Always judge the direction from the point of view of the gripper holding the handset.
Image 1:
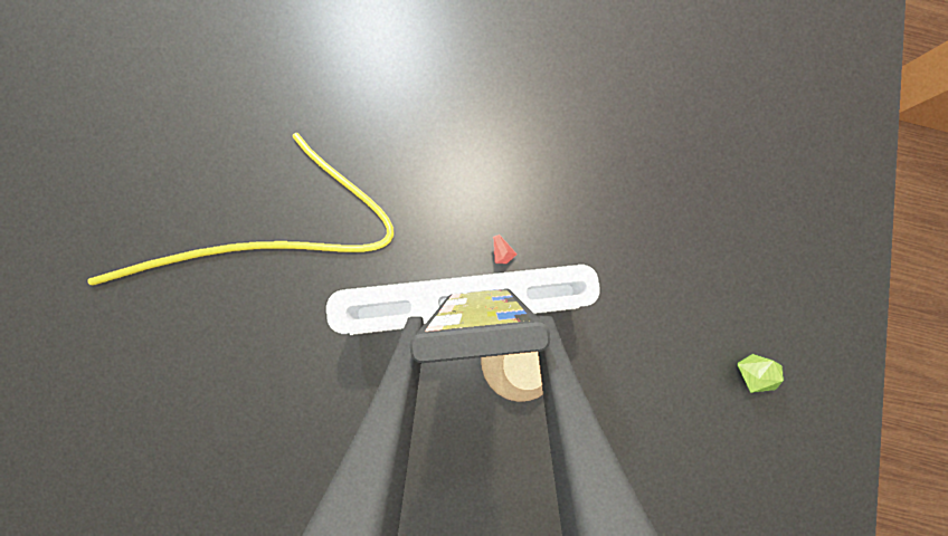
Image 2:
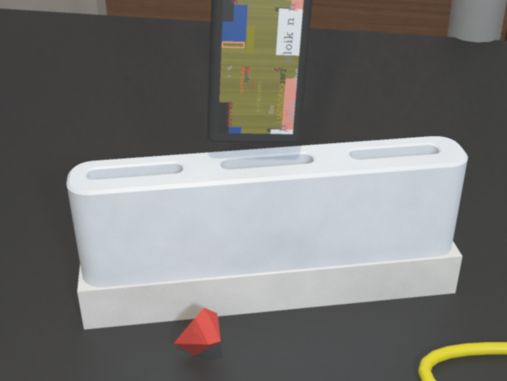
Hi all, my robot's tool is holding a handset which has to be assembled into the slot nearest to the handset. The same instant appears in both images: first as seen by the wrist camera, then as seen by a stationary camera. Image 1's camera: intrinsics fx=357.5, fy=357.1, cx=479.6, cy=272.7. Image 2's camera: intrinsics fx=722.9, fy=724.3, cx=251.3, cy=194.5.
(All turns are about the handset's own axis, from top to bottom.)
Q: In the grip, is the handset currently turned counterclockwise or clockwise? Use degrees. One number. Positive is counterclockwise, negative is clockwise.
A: +6
